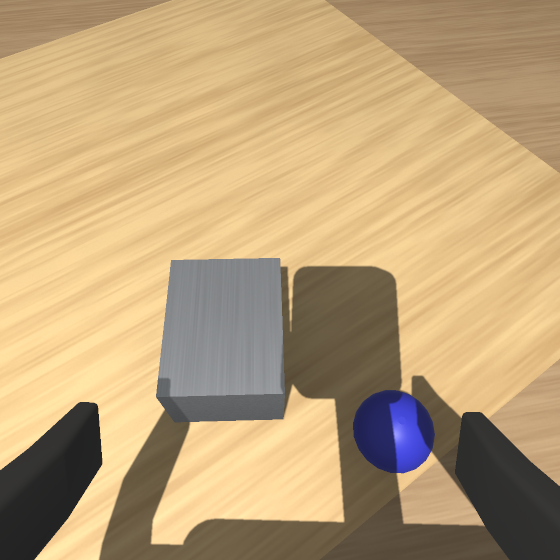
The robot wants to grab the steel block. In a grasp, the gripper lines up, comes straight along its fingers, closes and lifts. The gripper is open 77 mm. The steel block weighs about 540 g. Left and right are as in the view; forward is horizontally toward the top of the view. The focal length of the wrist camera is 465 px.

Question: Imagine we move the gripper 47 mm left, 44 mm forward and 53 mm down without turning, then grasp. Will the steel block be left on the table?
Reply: Yes

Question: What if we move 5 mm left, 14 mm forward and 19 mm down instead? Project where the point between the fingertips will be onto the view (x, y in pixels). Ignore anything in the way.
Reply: [261, 399]

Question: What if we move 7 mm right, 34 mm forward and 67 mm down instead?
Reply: [296, 387]

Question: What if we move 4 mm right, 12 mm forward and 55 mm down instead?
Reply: [289, 440]

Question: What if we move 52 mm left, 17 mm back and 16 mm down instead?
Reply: [45, 534]

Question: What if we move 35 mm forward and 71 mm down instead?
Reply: [278, 388]

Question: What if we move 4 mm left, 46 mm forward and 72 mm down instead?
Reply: [267, 360]
